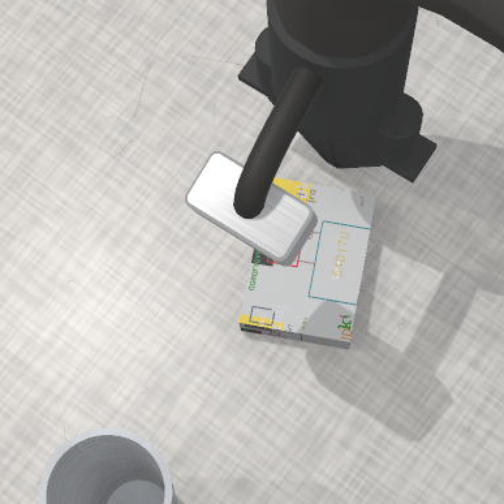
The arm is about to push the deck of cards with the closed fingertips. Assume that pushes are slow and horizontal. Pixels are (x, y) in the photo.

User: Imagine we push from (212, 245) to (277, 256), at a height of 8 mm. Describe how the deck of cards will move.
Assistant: It slides along with almost no turn.
